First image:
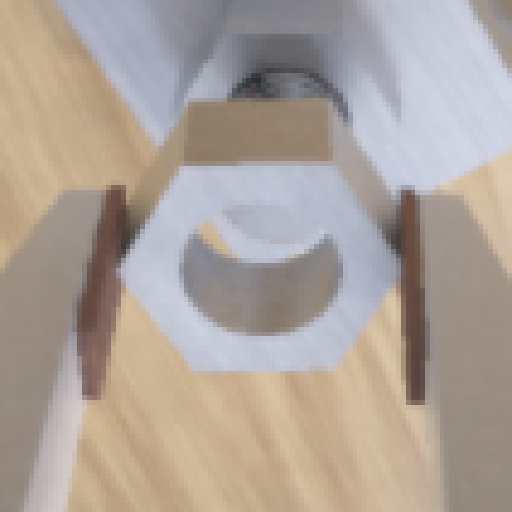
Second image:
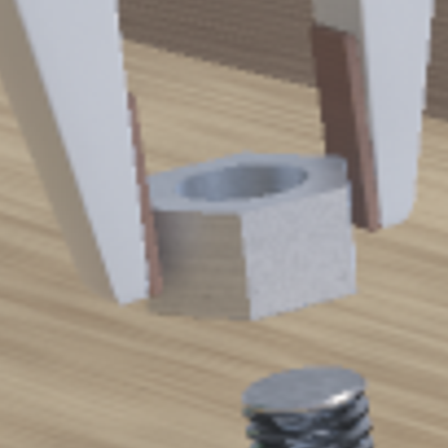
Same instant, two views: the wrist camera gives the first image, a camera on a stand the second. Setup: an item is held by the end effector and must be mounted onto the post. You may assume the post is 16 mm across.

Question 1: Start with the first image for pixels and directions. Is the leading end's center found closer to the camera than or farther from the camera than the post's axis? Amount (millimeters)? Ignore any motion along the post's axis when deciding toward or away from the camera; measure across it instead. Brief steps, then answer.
The first image: leading end at (261, 200), post at (281, 191)
The second image: leading end at (253, 288), post at (302, 386)
Let g be the gap along the axis, d the offset away from the first image's camera, and s the offset to the right in the first image
s ≈ -2.1 mm
In the first image it looks 1.2 mm out along the axis: 0.53 g + 0.85 d + 0.01 s = 1.2
In the second image it looks 12.9 mm out along the axis: 0.95 g - 0.28 d + 0.12 s = 12.9
Solving: g = 12.1 mm, d = -6.1 mm
Final answer: closer, 6.1 mm
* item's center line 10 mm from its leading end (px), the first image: (261, 252)
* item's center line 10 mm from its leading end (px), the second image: (245, 210)
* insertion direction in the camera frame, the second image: [0.11, 0.96, 0.26]
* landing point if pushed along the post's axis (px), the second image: (266, 379)
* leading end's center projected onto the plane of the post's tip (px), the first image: (266, 145)
